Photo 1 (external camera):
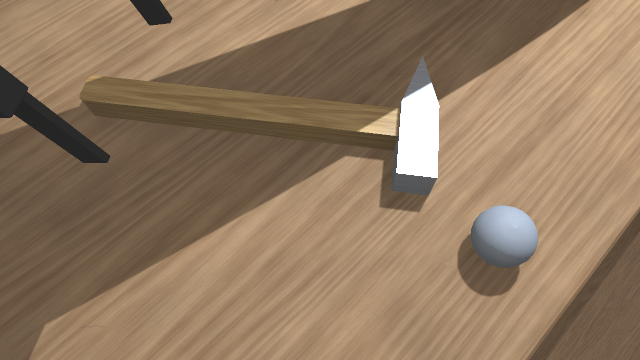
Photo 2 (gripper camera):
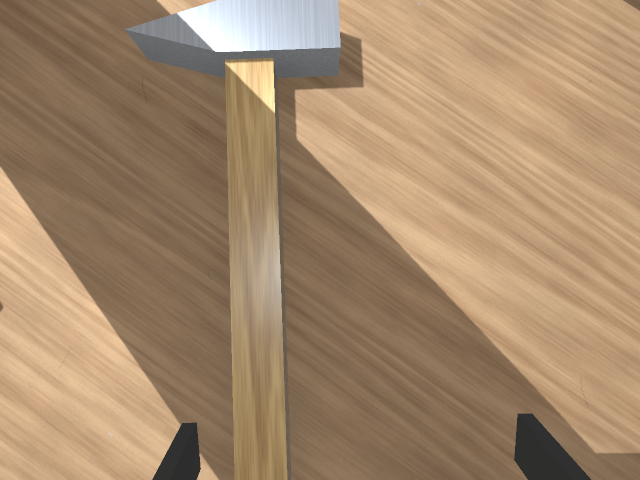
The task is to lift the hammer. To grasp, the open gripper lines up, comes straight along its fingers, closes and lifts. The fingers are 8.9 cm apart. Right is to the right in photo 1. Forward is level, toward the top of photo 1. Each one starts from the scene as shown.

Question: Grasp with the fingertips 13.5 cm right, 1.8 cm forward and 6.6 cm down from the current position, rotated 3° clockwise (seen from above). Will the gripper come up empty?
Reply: No

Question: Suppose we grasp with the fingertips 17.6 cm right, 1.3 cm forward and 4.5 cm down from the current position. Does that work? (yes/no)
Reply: no

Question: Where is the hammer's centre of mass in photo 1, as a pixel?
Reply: (391, 130)

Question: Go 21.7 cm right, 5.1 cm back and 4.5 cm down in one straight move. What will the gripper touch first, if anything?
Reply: Nothing

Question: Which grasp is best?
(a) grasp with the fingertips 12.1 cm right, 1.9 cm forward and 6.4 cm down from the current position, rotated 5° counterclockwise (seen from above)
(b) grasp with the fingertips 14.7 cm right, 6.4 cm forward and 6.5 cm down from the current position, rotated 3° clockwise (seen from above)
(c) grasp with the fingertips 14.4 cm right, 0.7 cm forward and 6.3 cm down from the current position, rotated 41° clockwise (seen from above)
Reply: (a)

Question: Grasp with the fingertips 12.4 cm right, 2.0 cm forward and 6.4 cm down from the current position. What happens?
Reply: It's held firmly, and lifts cleanly.
